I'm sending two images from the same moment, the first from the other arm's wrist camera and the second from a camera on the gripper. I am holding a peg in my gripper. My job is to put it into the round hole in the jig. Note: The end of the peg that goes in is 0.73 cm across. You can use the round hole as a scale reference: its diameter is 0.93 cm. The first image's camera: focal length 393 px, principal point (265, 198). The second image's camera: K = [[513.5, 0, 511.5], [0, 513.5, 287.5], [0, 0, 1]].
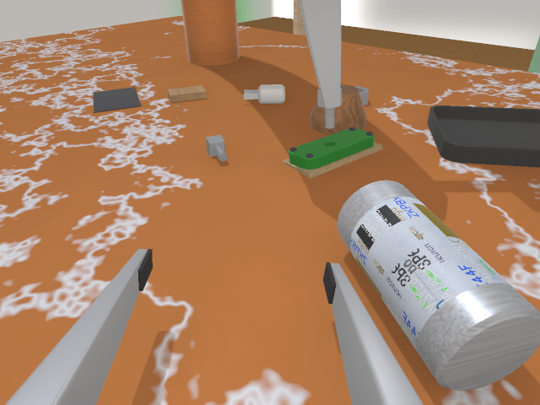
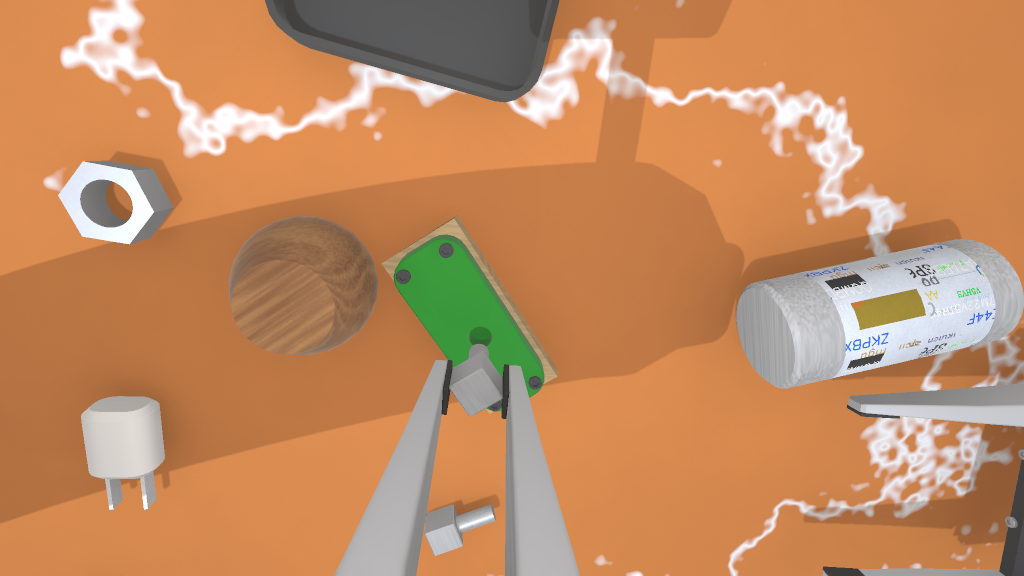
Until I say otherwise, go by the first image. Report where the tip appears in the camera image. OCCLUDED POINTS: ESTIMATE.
(329, 127)
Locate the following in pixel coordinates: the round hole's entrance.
(330, 144)
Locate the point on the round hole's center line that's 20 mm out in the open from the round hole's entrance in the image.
(329, 120)
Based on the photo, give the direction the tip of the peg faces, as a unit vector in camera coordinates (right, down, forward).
[0.08, 0.88, 0.46]
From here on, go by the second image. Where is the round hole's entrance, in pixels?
(480, 337)
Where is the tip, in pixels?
(479, 352)
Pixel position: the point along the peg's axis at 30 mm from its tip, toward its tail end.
(476, 392)
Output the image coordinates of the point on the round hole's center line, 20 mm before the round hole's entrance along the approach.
(478, 359)
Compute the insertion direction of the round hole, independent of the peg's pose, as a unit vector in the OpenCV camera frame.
[-0.02, -0.32, 0.95]
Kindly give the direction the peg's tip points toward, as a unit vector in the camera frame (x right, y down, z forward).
[-0.03, -0.31, 0.95]
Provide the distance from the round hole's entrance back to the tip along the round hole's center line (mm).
14.1 mm
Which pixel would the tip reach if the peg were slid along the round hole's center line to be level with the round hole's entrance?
(480, 337)
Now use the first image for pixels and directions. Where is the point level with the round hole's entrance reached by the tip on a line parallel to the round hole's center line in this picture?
(330, 144)
